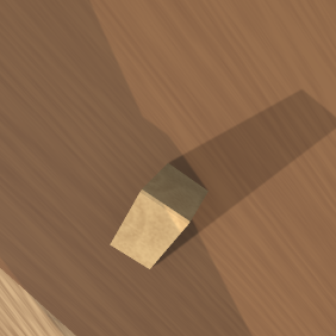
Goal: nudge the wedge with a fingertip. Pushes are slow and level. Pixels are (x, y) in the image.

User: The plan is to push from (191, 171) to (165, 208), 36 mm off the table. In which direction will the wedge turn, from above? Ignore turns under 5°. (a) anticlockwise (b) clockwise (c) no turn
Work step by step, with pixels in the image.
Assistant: In the image, it goes mostly down.
The center of mass is at (159, 215). Projected to the push's height, it's at (150, 228).
The push's line passes through the center of mass.
Pushing down, through the center of mass, slides it with almost no turn.
Answer: c
